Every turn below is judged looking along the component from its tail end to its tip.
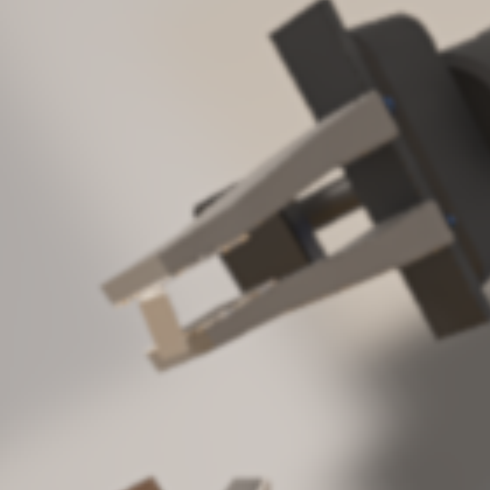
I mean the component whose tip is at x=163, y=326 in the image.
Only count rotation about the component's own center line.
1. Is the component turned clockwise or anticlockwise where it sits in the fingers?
Anticlockwise

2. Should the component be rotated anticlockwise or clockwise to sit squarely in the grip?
Clockwise
